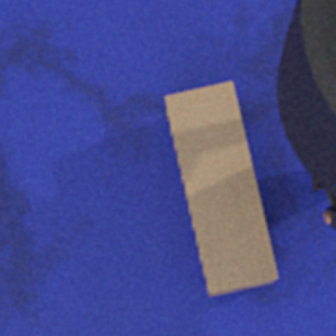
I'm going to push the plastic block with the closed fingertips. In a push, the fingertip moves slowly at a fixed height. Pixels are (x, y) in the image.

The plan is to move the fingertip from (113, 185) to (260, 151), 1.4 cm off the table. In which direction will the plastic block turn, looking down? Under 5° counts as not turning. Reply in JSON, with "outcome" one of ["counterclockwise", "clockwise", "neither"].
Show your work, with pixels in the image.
In the image, it goes mostly right.
The center of mass is at (220, 193).
The push's line passes above the center of mass.
Pushing right, above the center of mass, turns it clockwise.
Answer: {"outcome": "clockwise"}
